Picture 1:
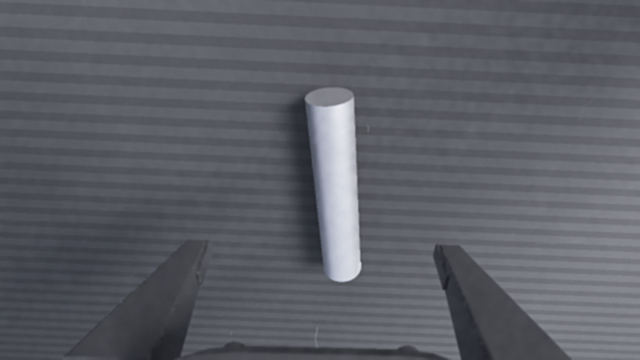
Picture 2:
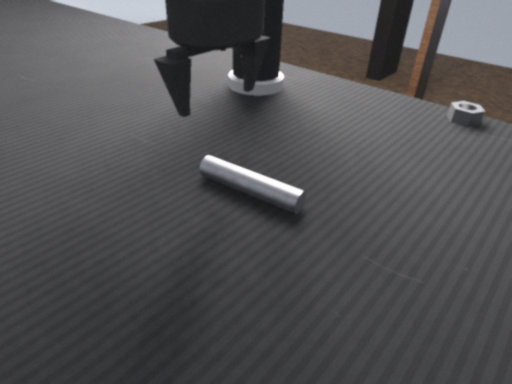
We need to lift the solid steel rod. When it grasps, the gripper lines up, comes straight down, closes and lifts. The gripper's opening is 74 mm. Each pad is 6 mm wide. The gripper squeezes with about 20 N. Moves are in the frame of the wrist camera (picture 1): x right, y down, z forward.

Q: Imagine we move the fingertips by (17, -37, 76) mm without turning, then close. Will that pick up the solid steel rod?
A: Yes.
